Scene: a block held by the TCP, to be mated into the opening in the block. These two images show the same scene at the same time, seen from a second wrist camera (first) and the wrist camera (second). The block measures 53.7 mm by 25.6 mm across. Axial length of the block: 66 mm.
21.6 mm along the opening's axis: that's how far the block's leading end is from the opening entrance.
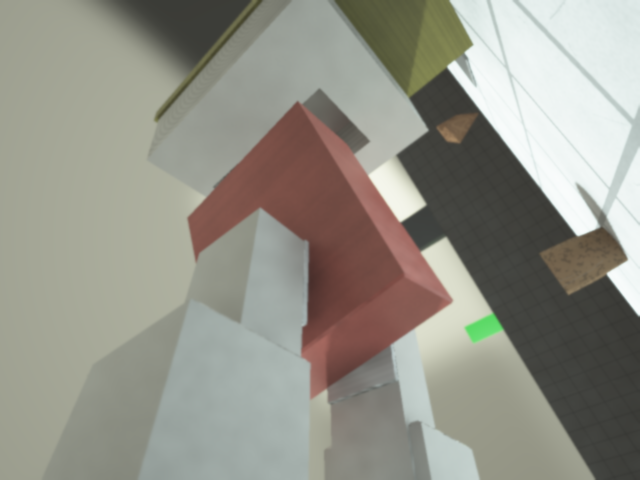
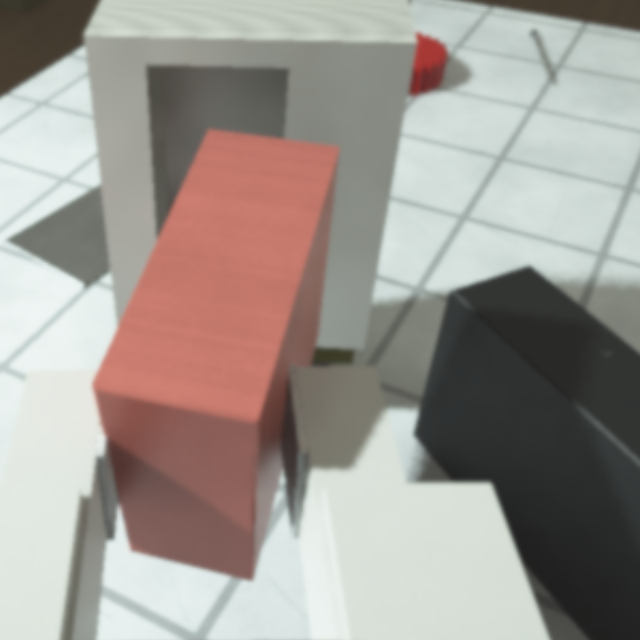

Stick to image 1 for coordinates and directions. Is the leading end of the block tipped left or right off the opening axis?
Left
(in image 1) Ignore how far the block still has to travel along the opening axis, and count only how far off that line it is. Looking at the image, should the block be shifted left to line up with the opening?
No
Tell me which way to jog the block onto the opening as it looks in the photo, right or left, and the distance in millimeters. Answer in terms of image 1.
Right, 9.0 millimeters
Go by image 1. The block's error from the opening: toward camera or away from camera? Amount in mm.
Toward camera, 10.1 mm.
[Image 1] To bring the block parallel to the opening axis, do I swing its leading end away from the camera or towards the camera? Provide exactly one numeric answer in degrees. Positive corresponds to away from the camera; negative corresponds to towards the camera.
+3
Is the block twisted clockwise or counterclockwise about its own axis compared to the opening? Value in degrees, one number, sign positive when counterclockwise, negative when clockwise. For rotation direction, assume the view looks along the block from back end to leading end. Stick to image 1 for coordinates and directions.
0
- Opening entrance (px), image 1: [290, 164]
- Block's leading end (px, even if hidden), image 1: [266, 179]
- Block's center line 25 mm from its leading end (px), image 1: [288, 231]
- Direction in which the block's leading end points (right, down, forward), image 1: [-0.34, -0.71, 0.61]
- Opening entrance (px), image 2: [216, 188]
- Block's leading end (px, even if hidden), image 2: [269, 242]
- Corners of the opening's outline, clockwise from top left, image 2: [145, 64], [288, 68], [274, 289], [159, 283]
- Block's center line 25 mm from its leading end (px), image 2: [241, 324]
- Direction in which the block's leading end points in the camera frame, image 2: [0.28, -0.77, 0.57]
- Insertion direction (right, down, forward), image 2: [0.11, -0.71, 0.70]
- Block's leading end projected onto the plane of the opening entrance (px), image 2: [273, 189]
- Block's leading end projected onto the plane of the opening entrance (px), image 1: [264, 144]
